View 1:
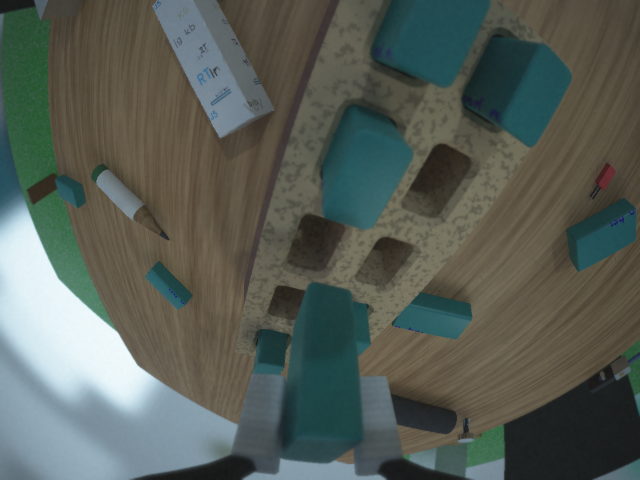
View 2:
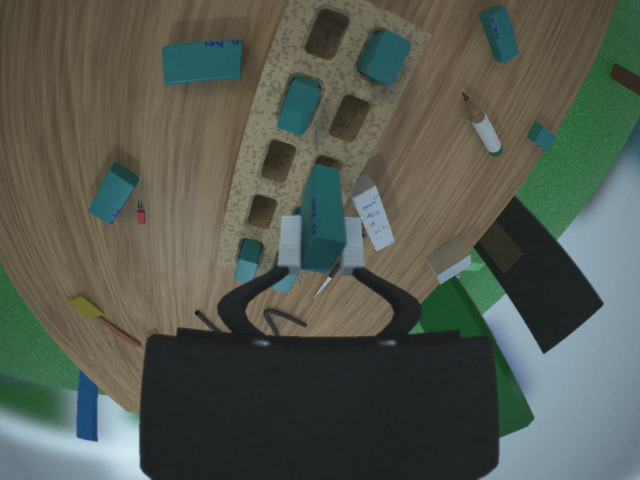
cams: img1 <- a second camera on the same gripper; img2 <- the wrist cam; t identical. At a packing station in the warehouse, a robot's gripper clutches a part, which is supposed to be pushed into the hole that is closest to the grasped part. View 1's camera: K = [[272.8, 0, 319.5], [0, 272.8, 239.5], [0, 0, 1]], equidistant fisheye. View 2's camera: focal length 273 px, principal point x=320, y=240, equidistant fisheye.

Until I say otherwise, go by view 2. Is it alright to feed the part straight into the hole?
No. Swing the part's rear end 10 deg toward the camera, pivoting on its leading end. Turn it 3 deg clockwise, as seen from its rear end. Shift the part 2.0 mm right and 7.5 mm away from the camera. Then push it straight in.

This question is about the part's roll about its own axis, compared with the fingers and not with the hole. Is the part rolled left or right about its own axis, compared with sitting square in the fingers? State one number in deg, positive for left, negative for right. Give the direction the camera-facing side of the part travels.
-15
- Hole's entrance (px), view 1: x=314, y=249
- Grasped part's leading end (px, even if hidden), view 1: x=320, y=311
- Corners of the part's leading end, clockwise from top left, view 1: x=310, y=280, x=351, y=290, x=329, y=336, x=294, y=329
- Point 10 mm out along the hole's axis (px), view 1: x=313, y=271
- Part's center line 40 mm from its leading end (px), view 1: x=316, y=439
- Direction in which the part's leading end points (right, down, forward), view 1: [0.02, -0.50, 0.86]
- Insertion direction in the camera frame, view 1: [0.02, -0.65, 0.76]
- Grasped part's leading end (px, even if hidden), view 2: x=319, y=183
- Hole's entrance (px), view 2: x=323, y=178
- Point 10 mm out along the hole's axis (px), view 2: x=324, y=187
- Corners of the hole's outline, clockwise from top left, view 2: x=318, y=155, x=344, y=164, x=327, y=199, x=303, y=191
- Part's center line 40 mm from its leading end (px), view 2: x=321, y=250
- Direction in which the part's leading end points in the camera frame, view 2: [-0.02, -0.78, 0.63]
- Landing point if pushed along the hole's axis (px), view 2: x=319, y=166
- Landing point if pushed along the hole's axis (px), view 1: x=321, y=264

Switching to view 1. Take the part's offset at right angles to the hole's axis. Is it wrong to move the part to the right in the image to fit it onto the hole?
Yes

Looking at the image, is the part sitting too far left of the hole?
No

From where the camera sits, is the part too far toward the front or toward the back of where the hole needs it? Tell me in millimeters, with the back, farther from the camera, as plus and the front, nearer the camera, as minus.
+7.3 mm

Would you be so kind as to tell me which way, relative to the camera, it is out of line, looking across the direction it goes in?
Away from the camera
